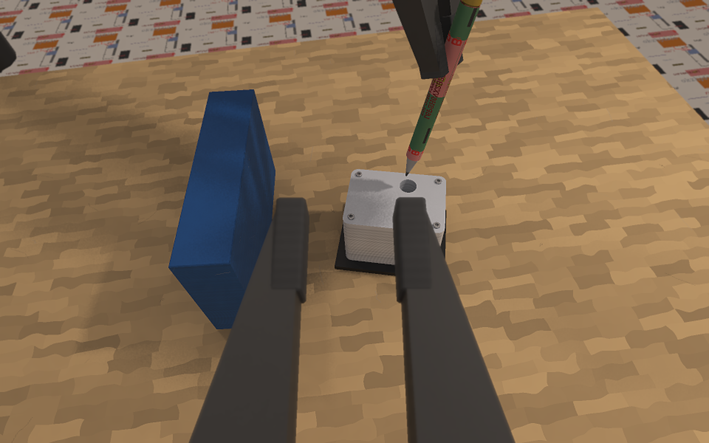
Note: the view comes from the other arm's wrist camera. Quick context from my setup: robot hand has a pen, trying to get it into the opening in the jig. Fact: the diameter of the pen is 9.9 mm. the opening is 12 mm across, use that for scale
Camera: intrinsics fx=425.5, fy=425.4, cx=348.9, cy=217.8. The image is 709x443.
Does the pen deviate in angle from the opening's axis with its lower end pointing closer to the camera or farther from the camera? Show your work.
Lower end at (406, 175)
50 mm back along its center line: (428, 115)
If it were straight, that would be at (412, 118)
The difference has a component of 5.5 px farther from the camera
At about 1.15 px/mm, that's 5.5 / 1.15 = 4.8 mm
Its upper end leans asin(4.8 / 50) = 6° that way, so its lower end points closer to the camera
Answer: closer
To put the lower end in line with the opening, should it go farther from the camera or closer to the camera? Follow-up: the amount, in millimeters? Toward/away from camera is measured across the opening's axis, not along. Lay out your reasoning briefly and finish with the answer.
Lower end at (406, 175), opening at (408, 185)
Gap along the axis ≈ 11.5 mm
Pushed straight in, it lands at (405, 186)
Its miss has a component of 1.0 px closer to the camera
Scale that way ≈ 1.09 px/mm
Offset = 1.0 / 1.09 = 0.9 mm
Answer: farther, 0.9 mm
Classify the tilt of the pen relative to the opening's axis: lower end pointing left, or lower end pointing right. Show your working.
Lower end at (406, 175)
50 mm back along its center line: (428, 115)
If it were straight, that would be at (412, 118)
The difference has a component of 15.9 px right
At about 1.73 px/mm, that's 15.9 / 1.73 = 9.2 mm
Its upper end leans asin(9.2 / 50) = 11° that way, so its lower end points left
Answer: left
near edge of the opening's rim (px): (407, 192)
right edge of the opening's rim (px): (416, 186)
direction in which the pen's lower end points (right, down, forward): [-0.16, 0.63, 0.76]
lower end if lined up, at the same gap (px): (409, 175)
